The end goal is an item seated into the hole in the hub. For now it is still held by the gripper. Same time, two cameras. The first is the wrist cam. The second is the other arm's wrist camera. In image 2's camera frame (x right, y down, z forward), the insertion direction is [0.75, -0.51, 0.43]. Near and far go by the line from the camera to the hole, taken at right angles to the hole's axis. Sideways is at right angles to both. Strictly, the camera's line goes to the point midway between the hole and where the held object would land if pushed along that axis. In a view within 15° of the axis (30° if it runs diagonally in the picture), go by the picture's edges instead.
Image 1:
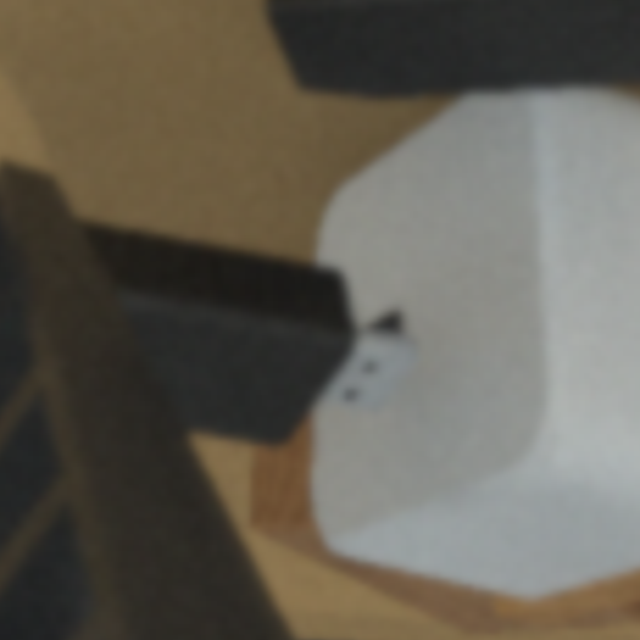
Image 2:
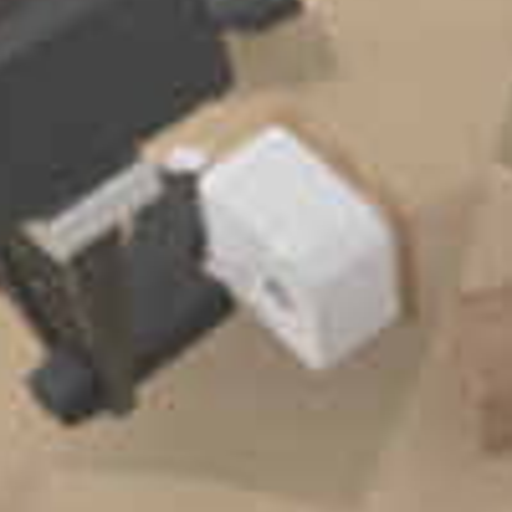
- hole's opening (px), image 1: (375, 339)
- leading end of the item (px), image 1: (395, 374)
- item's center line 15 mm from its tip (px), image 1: (218, 342)
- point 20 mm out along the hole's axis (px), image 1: (159, 281)
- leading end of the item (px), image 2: (240, 261)
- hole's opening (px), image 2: (280, 296)
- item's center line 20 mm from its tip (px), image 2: (156, 323)
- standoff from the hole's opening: 3 mm
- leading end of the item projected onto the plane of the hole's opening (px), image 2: (251, 253)
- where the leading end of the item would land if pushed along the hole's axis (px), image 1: (426, 382)

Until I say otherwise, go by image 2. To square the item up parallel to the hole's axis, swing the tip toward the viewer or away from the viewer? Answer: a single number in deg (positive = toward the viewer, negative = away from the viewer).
4

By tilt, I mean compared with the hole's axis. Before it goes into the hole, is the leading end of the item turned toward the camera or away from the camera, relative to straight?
away

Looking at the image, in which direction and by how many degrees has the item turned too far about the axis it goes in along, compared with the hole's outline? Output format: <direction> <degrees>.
counterclockwise 18
